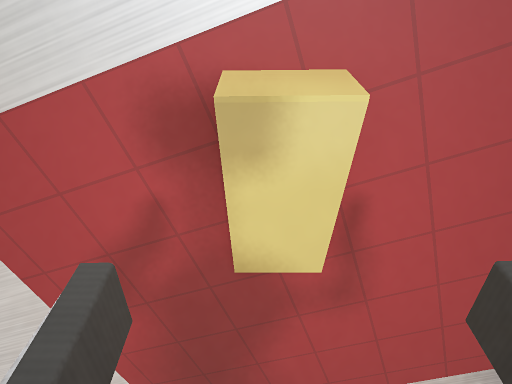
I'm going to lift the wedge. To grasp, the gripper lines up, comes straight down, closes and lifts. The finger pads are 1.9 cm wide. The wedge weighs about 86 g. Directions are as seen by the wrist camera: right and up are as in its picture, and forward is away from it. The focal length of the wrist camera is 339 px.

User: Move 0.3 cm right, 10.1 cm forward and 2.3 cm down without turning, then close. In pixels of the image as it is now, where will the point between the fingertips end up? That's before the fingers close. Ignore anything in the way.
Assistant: (280, 279)

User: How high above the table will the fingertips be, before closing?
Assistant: 0.9 cm

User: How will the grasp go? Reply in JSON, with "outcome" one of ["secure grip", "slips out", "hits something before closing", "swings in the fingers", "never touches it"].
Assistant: {"outcome": "never touches it"}

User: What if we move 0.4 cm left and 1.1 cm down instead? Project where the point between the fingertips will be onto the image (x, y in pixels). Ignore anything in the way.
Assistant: (283, 340)

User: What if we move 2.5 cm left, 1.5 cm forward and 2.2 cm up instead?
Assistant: (206, 200)

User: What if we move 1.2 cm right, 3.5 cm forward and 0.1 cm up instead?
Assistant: (322, 258)
